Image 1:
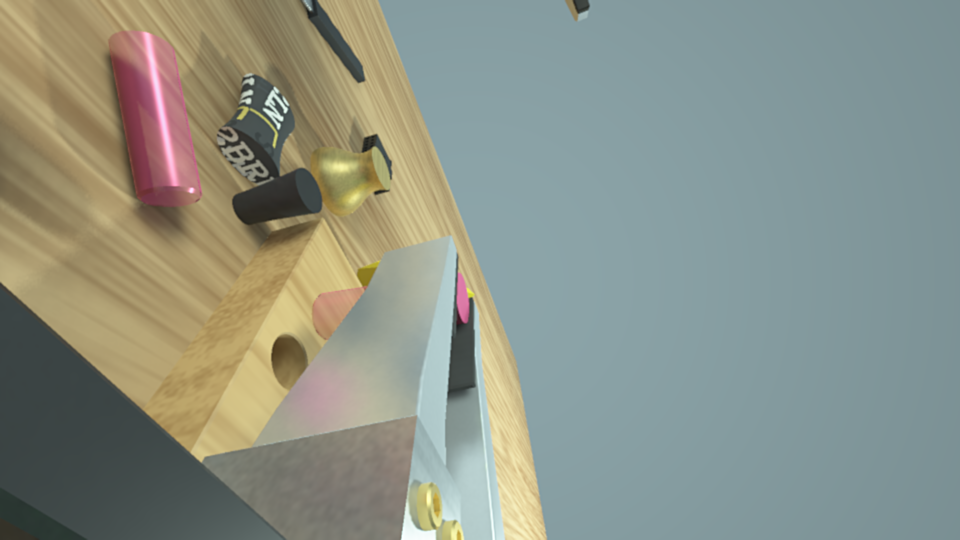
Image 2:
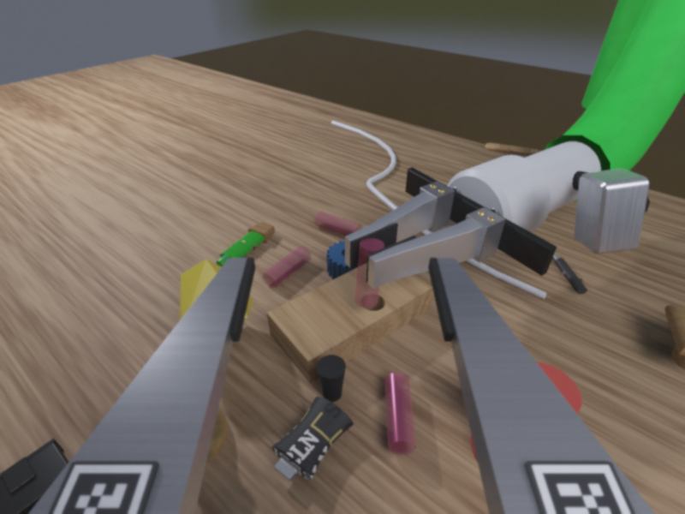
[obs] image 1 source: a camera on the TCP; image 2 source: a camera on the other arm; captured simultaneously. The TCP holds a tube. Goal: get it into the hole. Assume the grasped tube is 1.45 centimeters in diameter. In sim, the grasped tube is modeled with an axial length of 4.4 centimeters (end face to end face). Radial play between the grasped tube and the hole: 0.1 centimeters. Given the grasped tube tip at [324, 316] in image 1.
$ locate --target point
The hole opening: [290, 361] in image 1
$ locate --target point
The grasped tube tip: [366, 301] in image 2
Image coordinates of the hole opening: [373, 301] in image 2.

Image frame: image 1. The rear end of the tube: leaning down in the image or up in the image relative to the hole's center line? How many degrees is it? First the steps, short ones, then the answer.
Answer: Tip at [324, 316]
30 mm back along its center line: [417, 303]
If it were straight, that would be at [417, 294]
The difference has a component of 9.3 px down in the image
At about 3.42 px/mm, that's 9.3 / 3.42 = 2.7 mm
Its rear end leans asin(2.7 / 30) = 5° that way, so its tip points up in the image
Final answer: Down, 5 degrees

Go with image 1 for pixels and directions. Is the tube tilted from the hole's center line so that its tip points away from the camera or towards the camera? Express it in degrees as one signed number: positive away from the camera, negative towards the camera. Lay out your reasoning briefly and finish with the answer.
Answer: If it were straight, the tube would be seen about 61° from end-on
It's seen about 58° from end-on
Its rear end leans 61 - 58 = 3° towards the camera, so its tip points away from the camera
Final answer: 3

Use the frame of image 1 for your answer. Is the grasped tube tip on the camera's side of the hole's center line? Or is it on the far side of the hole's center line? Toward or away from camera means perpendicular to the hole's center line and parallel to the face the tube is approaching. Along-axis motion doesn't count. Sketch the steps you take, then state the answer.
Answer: Image 1: tip at [324, 316], hole at [290, 361]
Image 2: tip at [366, 301], hole at [373, 301]
Let g be the gap along the axis, d the offset away from image 1's camera, and s the offset downward in image 1
s ≈ -10.6 mm
In image 1 it looks 11.3 mm out along the axis: 0.83 g + 0.55 d + 0.03 s = 11.3
In image 2 it looks -4.6 mm across the axis (right is positive): -1.0 d - 0.07 s = -4.6
Solving: g = 10.5 mm, d = 5.3 mm
Final answer: Far side
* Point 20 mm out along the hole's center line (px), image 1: [353, 346]
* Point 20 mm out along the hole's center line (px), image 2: [374, 279]
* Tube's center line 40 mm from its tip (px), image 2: [371, 249]
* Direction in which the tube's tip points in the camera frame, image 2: [-0.05, 0.83, 0.56]
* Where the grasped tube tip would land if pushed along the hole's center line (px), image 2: [365, 312]
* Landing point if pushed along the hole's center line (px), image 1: [294, 324]

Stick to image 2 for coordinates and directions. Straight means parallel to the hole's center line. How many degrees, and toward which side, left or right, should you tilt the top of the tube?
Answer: 3 degrees, left

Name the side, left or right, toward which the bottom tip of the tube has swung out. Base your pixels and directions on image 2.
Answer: left

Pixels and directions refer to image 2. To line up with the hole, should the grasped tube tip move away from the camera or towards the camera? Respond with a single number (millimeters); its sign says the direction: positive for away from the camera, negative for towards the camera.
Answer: 10.9

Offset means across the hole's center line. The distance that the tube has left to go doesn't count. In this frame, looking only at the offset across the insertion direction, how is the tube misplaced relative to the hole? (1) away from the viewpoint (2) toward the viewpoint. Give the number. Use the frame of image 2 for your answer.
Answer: 2

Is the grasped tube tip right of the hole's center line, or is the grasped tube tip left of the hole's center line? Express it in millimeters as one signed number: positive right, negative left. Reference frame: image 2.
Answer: -4.7
